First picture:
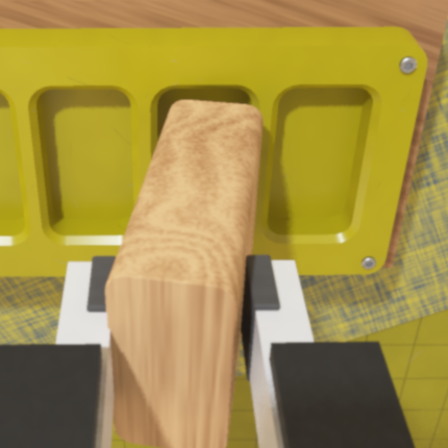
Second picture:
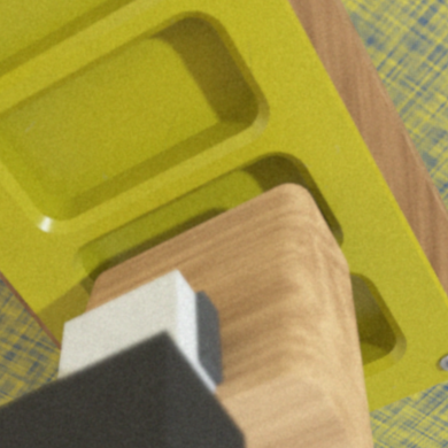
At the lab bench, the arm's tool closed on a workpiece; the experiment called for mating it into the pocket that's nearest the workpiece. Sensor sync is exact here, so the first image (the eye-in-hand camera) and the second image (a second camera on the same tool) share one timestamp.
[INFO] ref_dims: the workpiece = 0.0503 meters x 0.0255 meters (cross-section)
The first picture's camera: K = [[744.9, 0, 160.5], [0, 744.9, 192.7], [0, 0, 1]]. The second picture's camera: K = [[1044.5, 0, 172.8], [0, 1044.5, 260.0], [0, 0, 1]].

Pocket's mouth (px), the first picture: (202, 170)
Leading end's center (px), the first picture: (213, 180)
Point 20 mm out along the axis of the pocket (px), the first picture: (206, 209)
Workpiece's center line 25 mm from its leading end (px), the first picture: (201, 232)
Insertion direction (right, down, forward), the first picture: [-0.01, -0.56, 0.83]
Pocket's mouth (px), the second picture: (206, 253)
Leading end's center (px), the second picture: (219, 279)
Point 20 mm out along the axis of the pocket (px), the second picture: (210, 309)
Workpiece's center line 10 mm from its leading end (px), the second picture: (216, 301)
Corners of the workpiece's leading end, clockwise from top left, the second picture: (86, 280), (299, 175), (356, 278), (147, 372)
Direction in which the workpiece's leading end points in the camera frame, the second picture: [0.09, -0.42, 0.90]
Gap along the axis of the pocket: 7.6 mm
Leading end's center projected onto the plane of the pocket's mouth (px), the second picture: (217, 258)
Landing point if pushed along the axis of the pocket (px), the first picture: (211, 166)

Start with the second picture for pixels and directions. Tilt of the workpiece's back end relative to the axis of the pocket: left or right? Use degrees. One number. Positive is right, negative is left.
-5

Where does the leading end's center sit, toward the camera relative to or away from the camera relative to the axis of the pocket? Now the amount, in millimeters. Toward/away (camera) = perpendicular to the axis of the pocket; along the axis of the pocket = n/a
1.6 mm away

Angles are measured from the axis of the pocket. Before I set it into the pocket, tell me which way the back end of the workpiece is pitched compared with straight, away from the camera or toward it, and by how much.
Toward the camera by 9°
